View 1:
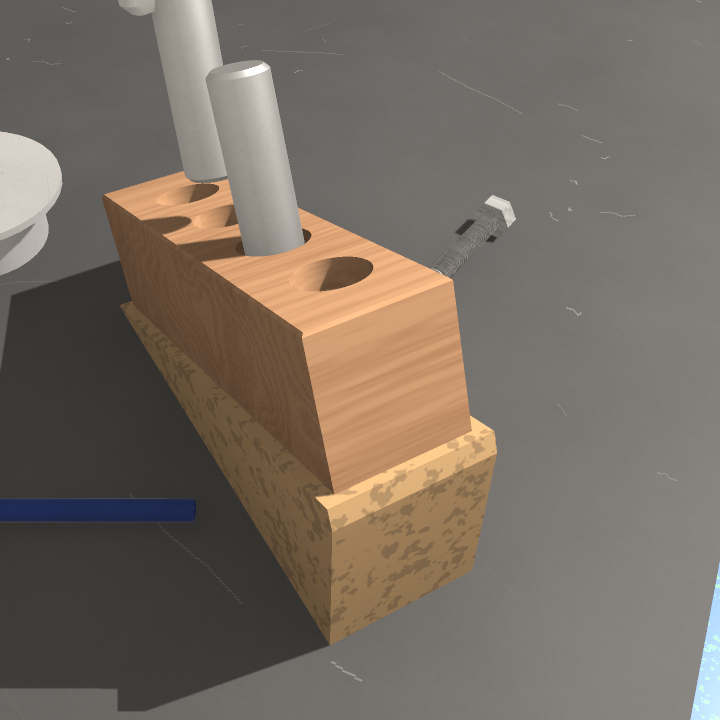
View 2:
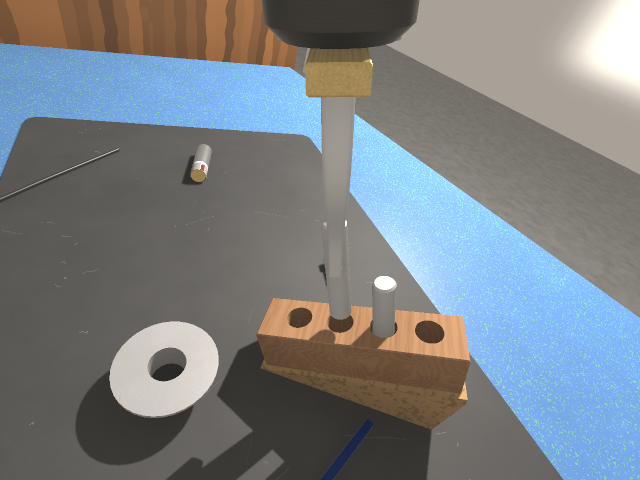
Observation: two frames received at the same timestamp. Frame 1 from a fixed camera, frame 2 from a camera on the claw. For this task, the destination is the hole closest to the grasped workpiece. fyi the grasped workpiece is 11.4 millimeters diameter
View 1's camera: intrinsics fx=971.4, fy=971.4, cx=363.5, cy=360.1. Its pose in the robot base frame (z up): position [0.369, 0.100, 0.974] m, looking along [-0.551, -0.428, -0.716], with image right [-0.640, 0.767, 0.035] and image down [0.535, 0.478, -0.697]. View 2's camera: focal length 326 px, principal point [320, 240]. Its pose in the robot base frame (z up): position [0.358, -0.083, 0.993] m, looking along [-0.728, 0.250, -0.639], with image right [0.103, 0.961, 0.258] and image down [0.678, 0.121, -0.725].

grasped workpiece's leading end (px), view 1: [214, 176]
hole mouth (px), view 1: [226, 215]
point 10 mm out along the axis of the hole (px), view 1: [215, 169]
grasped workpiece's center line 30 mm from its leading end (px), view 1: [184, 21]
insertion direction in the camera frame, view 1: [0.16, 0.88, 0.45]
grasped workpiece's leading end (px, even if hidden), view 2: [340, 312]
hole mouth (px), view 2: [340, 321]
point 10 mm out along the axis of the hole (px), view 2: [338, 309]
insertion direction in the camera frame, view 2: [0.10, 0.80, 0.59]
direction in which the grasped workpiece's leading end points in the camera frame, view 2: [0.09, 0.82, 0.56]
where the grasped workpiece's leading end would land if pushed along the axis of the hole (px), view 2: [341, 323]
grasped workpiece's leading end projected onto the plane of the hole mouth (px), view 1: [224, 218]
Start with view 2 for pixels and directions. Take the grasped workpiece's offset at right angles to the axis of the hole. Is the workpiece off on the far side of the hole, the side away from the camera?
No
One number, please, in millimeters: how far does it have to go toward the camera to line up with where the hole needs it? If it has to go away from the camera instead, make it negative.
-1.3 mm
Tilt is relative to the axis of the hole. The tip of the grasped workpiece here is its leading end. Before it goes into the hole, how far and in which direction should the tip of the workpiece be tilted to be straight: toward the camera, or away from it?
2° away from the camera
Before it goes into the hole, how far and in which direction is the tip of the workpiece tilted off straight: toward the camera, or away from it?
2° toward the camera
